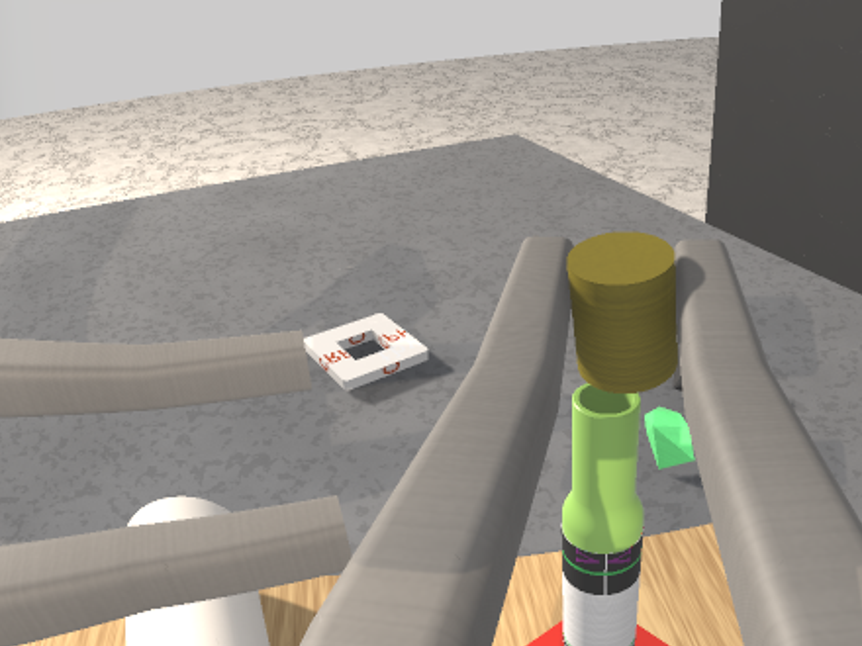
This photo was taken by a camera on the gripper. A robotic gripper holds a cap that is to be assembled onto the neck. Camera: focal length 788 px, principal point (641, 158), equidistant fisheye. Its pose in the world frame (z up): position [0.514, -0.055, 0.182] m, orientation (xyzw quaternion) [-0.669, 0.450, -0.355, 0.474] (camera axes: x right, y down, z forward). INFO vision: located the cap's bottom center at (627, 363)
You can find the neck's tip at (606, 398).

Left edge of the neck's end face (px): (572, 396)
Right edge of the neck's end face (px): (640, 399)
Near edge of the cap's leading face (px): (627, 395)
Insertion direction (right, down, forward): [-0.05, 0.95, 0.30]
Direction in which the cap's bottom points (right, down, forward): [0.04, 0.92, 0.38]
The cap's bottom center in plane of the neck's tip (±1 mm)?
No
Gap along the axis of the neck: 8.4 mm
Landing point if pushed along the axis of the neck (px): (625, 411)
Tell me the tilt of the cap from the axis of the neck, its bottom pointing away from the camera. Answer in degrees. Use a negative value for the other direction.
5
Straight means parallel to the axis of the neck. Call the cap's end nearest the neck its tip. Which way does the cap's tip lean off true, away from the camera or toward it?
Away
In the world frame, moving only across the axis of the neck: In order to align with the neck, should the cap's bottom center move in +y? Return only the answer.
Yes
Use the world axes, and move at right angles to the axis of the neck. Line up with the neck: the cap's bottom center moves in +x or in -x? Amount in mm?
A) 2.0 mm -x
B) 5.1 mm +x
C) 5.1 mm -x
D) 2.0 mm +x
D
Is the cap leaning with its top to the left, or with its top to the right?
Top to the left
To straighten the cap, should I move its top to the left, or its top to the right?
Top to the right
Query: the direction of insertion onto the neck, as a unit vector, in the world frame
[0.00, 0.00, -1.00]
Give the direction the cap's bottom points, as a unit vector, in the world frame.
[0.11, -0.06, -0.99]
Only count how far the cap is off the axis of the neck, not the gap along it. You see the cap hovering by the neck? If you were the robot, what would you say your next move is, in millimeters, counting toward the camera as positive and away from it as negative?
-3.2 mm
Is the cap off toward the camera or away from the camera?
toward the camera
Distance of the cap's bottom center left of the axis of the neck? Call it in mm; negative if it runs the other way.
-2.9
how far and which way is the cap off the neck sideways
2.9 mm right
